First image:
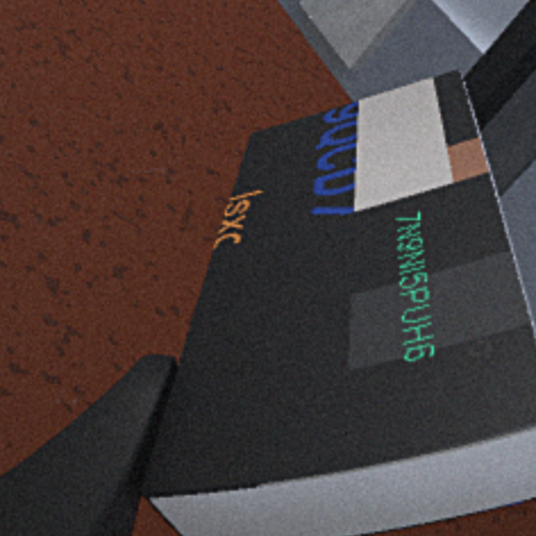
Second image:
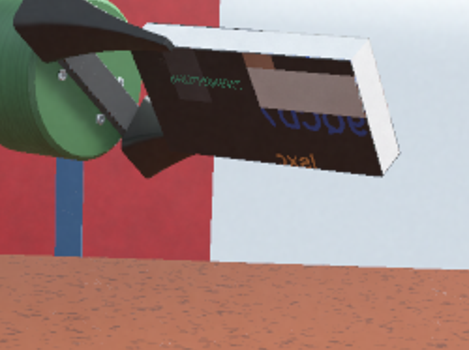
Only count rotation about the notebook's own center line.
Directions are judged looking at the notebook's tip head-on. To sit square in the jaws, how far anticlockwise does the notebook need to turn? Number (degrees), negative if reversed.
19
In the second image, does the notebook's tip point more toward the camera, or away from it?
Toward
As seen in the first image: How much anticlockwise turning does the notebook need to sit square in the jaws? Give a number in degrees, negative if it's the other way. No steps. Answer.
-19
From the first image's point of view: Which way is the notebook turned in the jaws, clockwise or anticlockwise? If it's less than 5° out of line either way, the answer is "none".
Anticlockwise
